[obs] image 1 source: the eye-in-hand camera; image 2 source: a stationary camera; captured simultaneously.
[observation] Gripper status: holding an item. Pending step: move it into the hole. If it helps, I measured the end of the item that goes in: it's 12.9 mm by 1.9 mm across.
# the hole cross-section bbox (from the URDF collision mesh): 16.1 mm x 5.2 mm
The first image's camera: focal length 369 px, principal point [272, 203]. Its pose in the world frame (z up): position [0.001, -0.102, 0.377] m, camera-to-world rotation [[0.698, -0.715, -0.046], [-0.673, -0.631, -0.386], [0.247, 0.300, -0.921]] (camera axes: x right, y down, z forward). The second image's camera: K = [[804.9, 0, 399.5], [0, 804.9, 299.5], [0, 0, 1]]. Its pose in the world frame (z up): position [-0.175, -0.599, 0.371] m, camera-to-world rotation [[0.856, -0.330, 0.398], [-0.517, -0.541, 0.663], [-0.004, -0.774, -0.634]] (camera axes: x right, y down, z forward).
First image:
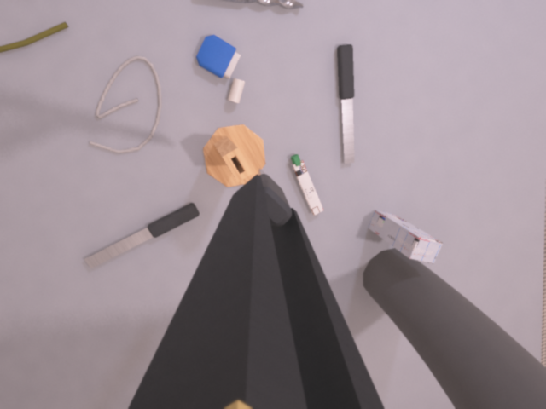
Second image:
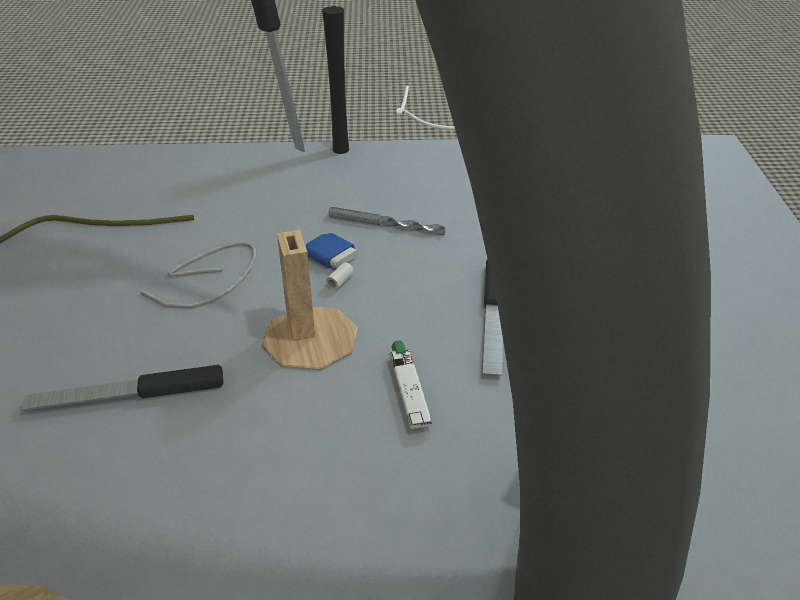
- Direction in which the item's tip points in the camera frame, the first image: [-0.03, -0.17, 0.98]
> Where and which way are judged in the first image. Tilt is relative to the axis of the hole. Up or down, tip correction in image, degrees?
Up 8.0°
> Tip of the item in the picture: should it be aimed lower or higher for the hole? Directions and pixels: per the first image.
higher
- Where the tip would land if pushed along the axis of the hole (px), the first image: [248, 157]
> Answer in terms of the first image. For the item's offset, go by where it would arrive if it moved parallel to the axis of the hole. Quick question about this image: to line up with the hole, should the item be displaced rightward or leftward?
It should be displaced leftward.
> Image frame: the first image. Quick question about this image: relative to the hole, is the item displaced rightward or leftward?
It's displaced rightward.
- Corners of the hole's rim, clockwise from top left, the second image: [285, 236], [293, 235], [297, 248], [290, 249]
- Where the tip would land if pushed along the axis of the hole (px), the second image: [308, 238]
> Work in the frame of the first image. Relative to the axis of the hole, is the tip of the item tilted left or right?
Right
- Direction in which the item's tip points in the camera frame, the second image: [0.18, 0.86, 0.47]
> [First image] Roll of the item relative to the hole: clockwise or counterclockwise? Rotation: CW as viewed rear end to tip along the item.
Counterclockwise
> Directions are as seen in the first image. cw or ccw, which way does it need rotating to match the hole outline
cw
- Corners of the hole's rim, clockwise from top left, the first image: [230, 159], [235, 156], [244, 171], [239, 174]
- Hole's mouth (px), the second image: [291, 242]
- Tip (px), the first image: [265, 174]
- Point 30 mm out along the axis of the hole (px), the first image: [243, 172]
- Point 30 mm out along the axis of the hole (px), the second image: [287, 204]
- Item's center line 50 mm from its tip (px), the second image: [280, 69]
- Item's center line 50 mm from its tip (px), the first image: [267, 183]
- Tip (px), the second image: [300, 150]
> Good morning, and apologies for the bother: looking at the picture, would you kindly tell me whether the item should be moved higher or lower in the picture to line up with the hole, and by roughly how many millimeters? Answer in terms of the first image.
Lower, by 6.4 mm
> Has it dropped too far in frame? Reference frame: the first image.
No
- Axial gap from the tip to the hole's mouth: 66.6 mm
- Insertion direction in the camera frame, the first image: [-0.25, -0.30, 0.92]
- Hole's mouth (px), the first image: [237, 165]
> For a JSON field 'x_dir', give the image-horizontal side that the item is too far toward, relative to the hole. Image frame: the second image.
right
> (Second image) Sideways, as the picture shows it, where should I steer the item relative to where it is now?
Further left
